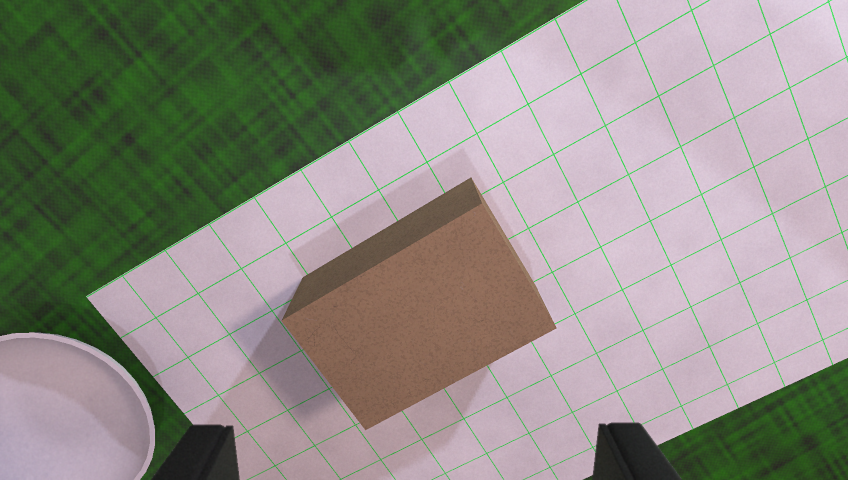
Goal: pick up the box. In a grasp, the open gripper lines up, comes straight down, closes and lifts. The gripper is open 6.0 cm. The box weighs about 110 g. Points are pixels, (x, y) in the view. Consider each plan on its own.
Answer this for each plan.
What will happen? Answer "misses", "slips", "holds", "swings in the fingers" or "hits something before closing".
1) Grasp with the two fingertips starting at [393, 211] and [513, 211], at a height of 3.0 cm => slips
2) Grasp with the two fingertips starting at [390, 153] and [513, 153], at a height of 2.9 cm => misses
